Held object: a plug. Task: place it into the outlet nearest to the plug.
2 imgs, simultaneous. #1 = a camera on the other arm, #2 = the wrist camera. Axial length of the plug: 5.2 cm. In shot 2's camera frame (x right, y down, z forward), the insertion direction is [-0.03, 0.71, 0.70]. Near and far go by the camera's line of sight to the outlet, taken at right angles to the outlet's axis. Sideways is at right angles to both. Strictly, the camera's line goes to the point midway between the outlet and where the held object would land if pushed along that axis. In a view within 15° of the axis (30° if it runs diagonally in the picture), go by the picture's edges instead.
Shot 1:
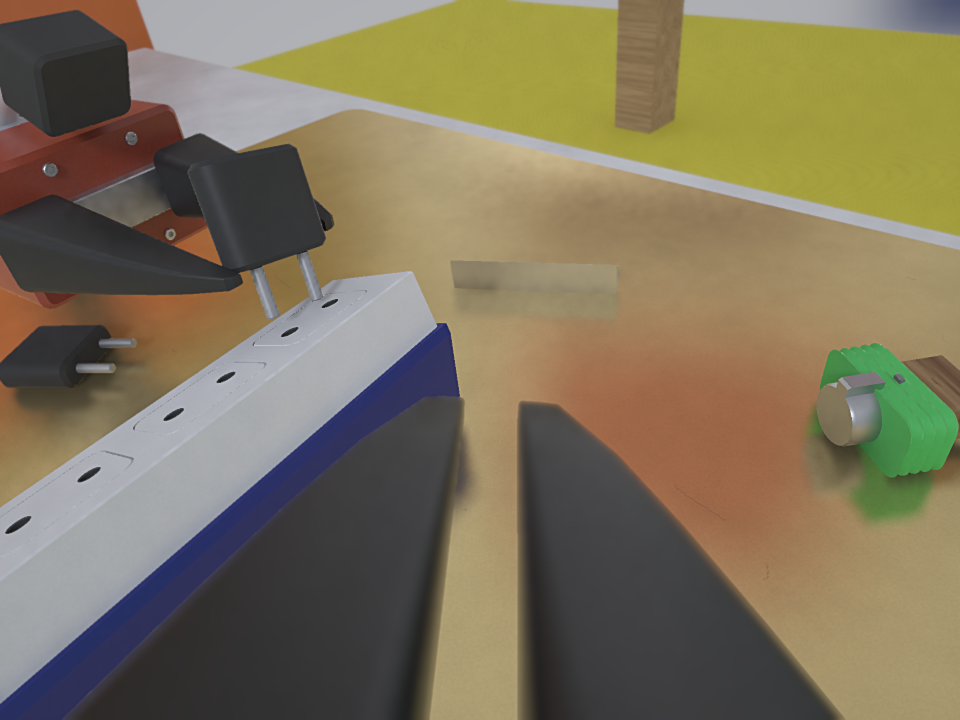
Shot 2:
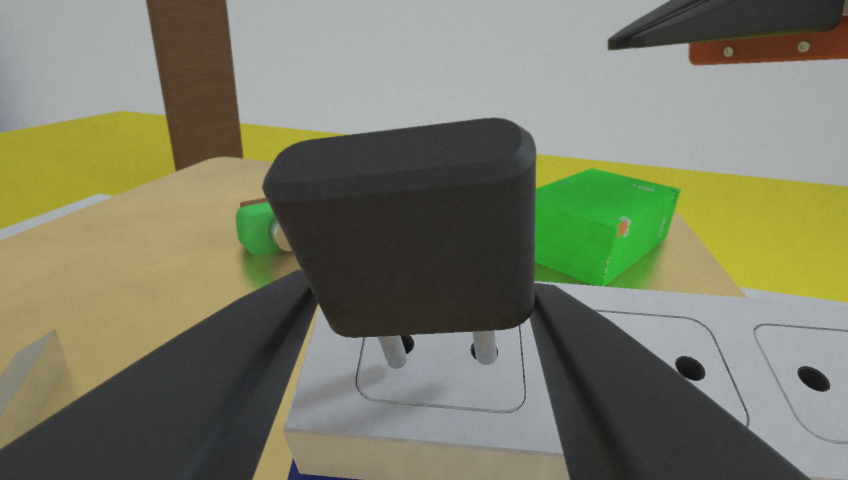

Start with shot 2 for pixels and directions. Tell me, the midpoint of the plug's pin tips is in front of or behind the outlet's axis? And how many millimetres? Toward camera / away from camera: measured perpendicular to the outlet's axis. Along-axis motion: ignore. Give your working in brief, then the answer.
Shot 2: tip at (441, 359), outlet at (442, 347)
Shot 1: tip at (296, 308), outlet at (310, 317)
Let g be the gap along the axis, d the offset away from shot 2's camera, and s the offset to the right in shot 2
s ≈ 0.1 mm
In shot 2 it looks -2.5 mm out along the axis: 0.56 g + 0.83 d = -2.5
In shot 1 it looks 4.8 mm out along the axis: 0.97 g - 0.23 d - 0.12 s = 4.8
Solving: g = 3.7 mm, d = -5.5 mm
So: 5.5 mm in front
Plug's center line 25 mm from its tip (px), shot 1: (271, 237)
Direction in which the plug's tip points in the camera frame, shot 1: [0.25, 0.93, 0.28]
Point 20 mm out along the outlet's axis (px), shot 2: (448, 289)
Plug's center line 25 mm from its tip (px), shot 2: (423, 281)
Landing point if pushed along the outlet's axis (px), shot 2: (440, 368)
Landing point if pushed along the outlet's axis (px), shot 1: (301, 317)
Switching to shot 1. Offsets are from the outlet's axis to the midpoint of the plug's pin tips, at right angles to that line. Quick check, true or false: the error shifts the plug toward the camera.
False
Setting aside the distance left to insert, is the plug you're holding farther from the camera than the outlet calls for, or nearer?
Farther
